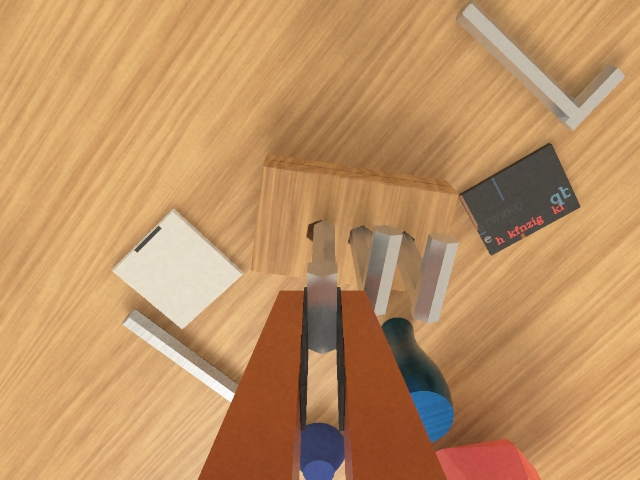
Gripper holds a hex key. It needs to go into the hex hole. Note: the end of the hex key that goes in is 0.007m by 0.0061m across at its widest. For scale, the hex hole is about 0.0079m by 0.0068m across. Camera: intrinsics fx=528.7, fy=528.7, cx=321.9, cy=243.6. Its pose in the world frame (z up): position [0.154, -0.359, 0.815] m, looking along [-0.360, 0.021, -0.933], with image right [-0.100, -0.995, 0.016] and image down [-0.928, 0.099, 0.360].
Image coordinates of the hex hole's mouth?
(318, 232)
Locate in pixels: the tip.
(324, 229)
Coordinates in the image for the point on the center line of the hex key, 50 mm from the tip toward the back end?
(322, 341)
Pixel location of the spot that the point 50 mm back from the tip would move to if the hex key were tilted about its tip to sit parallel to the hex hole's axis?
(329, 311)
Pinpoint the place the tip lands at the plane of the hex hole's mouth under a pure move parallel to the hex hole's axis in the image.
(324, 227)
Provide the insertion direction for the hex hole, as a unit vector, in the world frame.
[0.00, 0.00, -1.00]
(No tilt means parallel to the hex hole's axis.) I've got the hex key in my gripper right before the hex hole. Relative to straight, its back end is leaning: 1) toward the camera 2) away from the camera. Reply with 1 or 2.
2
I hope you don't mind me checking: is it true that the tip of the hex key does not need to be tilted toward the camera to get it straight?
Yes
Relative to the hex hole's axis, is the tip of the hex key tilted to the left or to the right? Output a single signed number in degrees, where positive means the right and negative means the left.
+2
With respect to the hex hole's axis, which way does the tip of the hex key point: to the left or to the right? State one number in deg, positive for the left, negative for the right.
-2
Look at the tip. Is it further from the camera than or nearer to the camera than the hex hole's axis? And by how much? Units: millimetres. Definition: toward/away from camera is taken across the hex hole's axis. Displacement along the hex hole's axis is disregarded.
Nearer, 1.5 mm
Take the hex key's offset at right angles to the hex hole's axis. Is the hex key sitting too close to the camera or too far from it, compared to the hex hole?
Too close
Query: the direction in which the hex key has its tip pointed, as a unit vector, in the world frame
[0.15, -0.04, -0.99]
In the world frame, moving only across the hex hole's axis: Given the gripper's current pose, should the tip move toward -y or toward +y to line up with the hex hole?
+y
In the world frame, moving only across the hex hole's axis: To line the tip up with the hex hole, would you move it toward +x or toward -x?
-x
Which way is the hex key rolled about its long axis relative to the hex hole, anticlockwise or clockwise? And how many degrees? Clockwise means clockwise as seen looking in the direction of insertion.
Anticlockwise, 9 degrees
